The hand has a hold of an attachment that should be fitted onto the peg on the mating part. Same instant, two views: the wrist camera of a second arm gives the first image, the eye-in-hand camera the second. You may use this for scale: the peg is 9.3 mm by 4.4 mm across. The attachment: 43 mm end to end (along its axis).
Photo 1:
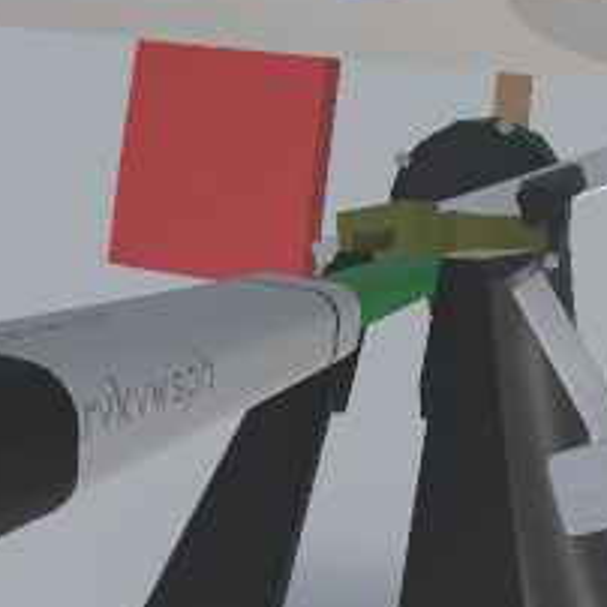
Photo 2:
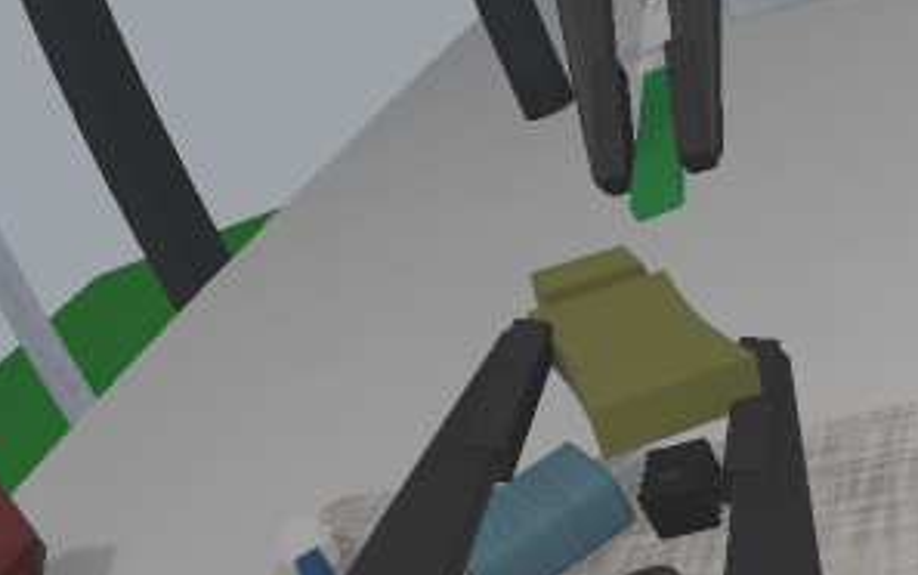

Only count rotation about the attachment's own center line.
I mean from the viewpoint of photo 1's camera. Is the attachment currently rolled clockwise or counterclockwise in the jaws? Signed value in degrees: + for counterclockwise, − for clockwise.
-13
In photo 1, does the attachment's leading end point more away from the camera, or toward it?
toward
